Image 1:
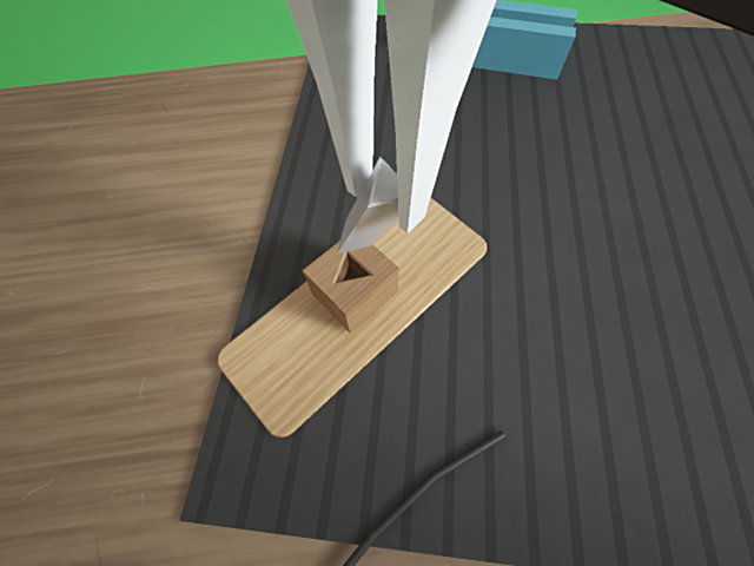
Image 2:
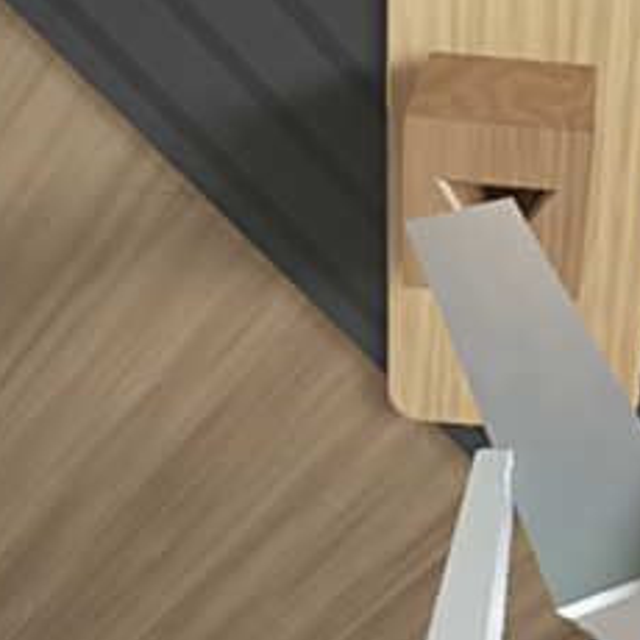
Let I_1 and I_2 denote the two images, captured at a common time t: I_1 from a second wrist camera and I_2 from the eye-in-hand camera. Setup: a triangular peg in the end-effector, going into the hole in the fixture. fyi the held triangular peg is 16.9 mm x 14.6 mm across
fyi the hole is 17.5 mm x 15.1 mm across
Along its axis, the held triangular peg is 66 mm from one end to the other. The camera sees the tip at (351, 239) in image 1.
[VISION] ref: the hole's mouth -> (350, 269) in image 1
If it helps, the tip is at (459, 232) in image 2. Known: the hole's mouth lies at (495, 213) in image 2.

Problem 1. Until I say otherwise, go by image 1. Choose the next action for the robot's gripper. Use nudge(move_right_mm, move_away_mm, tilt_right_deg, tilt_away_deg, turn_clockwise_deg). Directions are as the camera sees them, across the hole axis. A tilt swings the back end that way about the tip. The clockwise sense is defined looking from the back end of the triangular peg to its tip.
nudge(-2.6, -6.8, -12, 20, 5)
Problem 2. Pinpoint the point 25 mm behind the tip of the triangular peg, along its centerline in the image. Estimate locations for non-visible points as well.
(362, 224)
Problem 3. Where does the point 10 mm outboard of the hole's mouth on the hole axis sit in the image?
(348, 258)
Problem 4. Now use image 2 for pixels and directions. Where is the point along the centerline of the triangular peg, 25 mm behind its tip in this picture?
(509, 339)
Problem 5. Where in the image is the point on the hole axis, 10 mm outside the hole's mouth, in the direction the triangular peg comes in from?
(488, 247)
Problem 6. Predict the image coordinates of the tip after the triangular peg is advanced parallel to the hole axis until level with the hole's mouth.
(471, 182)
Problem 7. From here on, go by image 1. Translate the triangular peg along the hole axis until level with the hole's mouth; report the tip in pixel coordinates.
(354, 256)
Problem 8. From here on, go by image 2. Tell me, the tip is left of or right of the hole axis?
left
